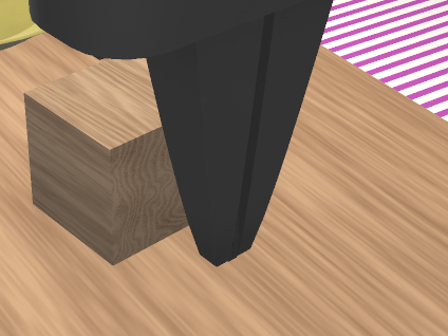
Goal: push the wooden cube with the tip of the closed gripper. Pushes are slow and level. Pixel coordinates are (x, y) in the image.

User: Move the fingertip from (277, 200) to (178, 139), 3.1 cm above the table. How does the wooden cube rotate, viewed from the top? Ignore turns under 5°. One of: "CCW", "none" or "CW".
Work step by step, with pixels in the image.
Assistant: In the image, it goes mostly left.
The center of mass is at (121, 154). Projected to the push's height, it's at (121, 146).
The push's line passes above the center of mass.
Pushing left, above the center of mass, turns it counterclockwise.
Answer: CCW
